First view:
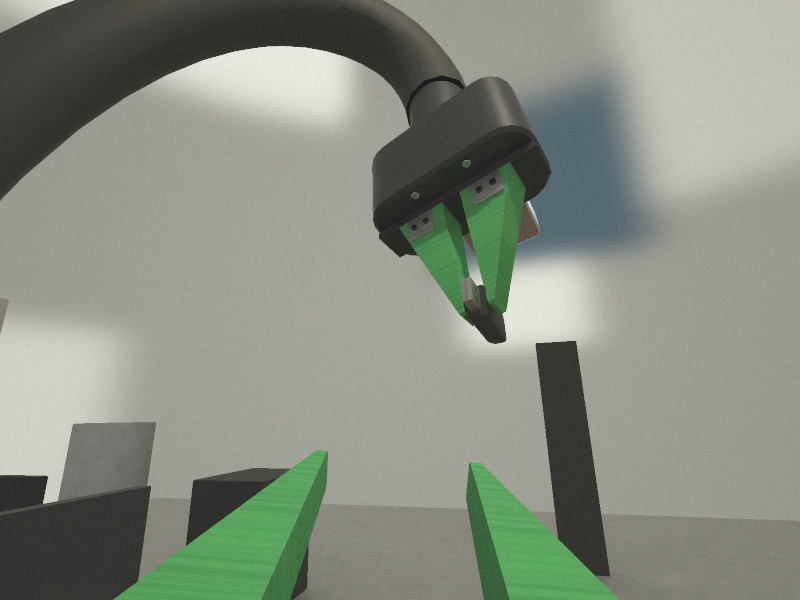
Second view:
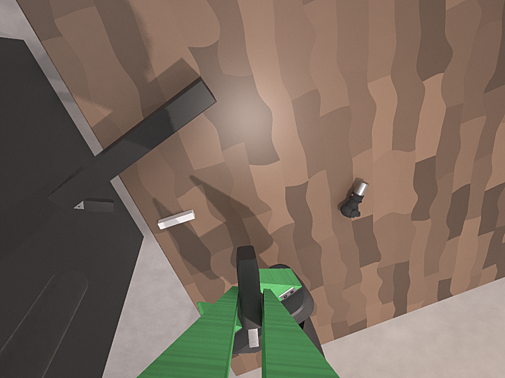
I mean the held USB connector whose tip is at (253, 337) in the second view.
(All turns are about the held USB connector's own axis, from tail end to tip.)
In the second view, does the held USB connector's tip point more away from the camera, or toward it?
away
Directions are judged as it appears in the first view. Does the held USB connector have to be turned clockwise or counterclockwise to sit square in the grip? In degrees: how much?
7° counterclockwise
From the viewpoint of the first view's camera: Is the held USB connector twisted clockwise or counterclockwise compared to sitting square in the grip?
clockwise
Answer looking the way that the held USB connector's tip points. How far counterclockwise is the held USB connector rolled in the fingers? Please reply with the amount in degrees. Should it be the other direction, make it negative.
7
